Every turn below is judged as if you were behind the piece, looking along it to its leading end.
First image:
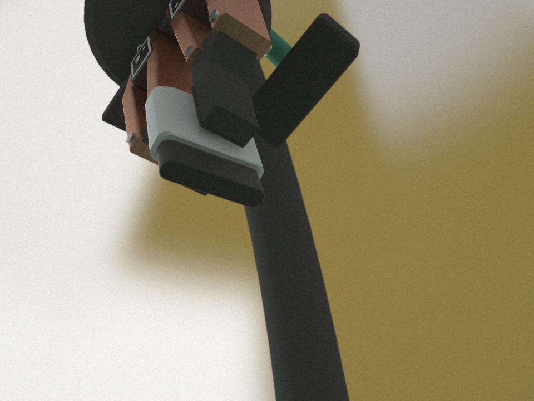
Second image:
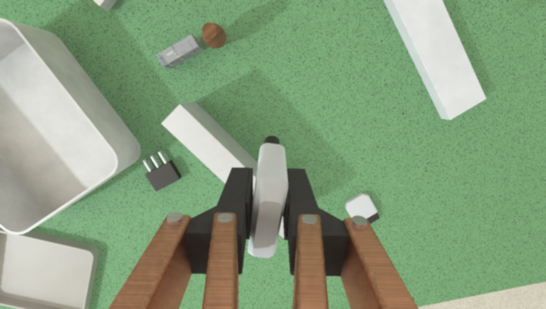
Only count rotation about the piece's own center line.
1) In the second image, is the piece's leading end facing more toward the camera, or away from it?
Away

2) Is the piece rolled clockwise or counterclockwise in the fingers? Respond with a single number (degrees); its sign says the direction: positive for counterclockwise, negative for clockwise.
-7
